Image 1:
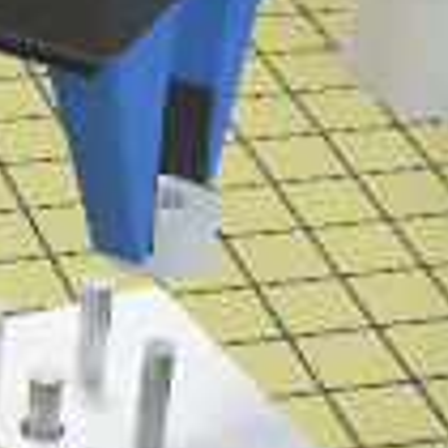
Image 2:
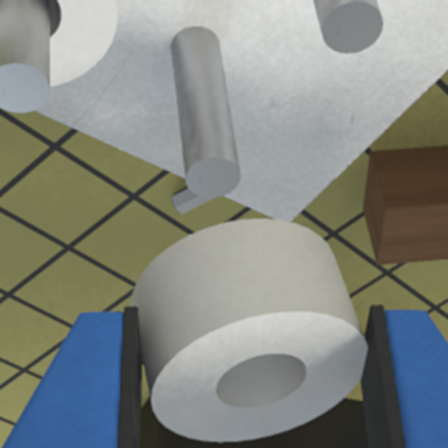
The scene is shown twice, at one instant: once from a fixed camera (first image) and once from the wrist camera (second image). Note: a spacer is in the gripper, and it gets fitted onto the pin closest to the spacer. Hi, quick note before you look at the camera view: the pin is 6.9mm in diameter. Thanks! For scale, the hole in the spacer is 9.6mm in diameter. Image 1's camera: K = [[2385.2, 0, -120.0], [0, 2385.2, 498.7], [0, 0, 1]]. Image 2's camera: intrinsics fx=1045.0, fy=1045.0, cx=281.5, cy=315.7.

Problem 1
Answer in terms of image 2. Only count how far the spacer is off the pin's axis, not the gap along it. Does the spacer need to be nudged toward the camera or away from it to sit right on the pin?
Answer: Away from it
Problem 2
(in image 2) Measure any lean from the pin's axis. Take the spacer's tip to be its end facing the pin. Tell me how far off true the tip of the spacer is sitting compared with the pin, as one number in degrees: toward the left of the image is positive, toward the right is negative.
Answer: 7°
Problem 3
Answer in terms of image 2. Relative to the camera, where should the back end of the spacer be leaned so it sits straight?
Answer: Toward the camera
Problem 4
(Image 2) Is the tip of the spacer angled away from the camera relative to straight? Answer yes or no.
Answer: no
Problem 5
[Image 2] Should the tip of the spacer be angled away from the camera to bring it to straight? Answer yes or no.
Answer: yes
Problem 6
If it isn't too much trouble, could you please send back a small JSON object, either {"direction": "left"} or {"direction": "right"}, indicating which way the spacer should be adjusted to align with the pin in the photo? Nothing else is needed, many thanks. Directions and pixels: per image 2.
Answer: {"direction": "left"}
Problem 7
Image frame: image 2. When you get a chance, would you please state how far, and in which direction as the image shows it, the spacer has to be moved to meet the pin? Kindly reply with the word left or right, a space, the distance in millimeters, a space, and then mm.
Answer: left 1 mm
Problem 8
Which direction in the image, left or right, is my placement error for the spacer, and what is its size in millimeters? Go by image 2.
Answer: Right, 1 mm
